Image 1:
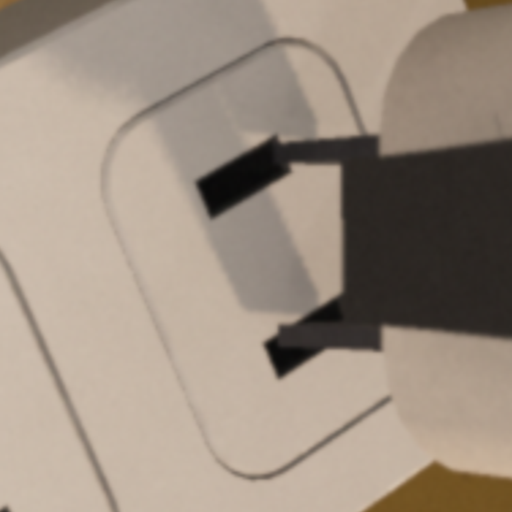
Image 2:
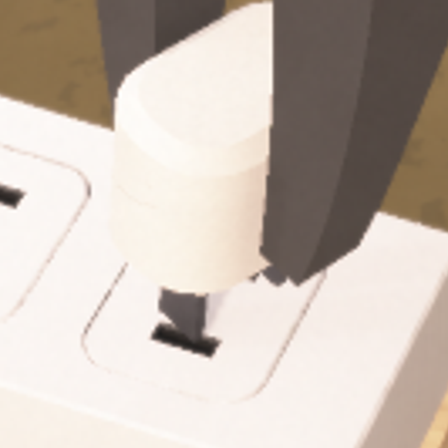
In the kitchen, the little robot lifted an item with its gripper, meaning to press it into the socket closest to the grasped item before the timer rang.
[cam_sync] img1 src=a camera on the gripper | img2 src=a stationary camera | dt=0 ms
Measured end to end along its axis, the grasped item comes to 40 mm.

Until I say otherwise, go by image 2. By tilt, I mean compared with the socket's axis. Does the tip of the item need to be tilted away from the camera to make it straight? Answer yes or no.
no
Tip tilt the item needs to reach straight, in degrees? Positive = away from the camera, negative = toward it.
-3°
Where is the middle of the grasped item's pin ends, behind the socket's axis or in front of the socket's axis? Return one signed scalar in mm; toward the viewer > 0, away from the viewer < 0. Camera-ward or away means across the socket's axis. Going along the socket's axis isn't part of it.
+0.6
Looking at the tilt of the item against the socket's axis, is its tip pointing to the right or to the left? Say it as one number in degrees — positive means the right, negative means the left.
-3
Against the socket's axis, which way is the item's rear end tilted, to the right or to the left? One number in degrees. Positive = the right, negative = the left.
+3
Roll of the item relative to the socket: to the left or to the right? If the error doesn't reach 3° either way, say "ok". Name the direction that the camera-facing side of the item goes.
Left
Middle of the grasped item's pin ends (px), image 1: [306, 243]
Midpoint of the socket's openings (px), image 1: [277, 257]
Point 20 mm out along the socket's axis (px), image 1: [475, 257]
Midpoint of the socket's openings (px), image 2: [207, 301]
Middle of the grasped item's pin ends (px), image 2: [222, 297]
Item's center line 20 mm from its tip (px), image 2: [234, 188]
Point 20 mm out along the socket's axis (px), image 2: [210, 186]
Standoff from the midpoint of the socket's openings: 1.3 mm
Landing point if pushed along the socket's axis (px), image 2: [222, 305]
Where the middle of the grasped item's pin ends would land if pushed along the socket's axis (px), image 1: [295, 243]
